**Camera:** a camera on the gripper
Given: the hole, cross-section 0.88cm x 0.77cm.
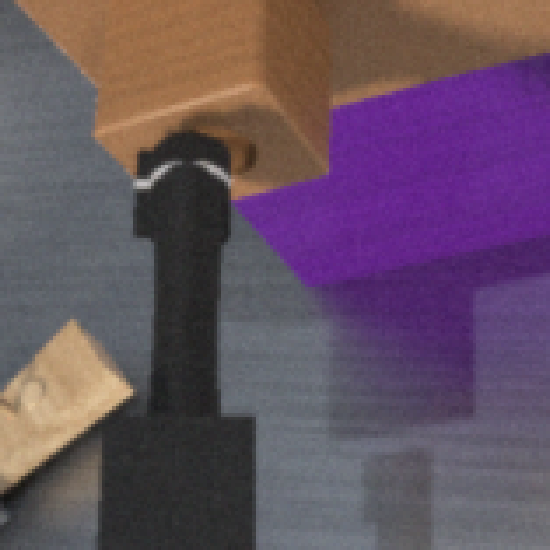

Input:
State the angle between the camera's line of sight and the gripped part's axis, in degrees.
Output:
53

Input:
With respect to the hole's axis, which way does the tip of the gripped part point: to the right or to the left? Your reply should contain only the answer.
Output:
left

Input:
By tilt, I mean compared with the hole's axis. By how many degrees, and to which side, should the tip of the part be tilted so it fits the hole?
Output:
2° to the right

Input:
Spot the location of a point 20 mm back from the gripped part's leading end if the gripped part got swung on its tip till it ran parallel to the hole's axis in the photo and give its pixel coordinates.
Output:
[177, 363]

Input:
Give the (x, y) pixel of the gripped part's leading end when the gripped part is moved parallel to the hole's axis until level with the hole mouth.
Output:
[192, 129]

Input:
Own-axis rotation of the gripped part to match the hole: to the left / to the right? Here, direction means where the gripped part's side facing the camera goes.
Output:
left

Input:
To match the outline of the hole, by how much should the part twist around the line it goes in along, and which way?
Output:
Anticlockwise, 27°.

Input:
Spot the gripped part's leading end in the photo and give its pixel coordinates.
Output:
[191, 155]

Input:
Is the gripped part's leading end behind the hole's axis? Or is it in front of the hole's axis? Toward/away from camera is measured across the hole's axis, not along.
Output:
in front

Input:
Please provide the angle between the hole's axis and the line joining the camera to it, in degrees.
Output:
54

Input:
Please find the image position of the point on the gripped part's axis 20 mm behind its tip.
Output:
[185, 362]

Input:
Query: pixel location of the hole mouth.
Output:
[212, 155]

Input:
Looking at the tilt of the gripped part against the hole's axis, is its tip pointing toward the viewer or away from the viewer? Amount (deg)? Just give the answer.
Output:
1° away

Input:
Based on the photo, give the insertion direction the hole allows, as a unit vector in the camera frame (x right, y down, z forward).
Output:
[0.04, -0.92, 0.38]

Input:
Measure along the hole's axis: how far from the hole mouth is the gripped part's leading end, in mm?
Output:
3 mm
